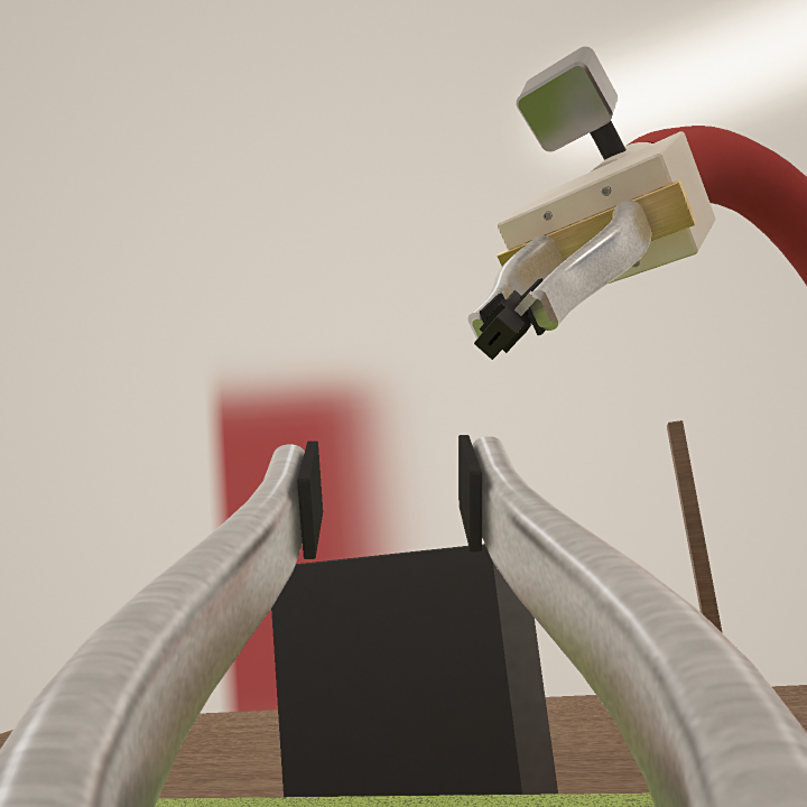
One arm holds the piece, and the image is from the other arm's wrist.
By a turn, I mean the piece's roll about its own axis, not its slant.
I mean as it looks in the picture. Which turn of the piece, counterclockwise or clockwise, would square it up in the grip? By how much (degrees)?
27° clockwise
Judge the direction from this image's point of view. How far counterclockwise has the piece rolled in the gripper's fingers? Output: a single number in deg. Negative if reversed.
+27
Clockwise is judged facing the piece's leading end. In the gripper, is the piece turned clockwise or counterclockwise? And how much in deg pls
27° counterclockwise
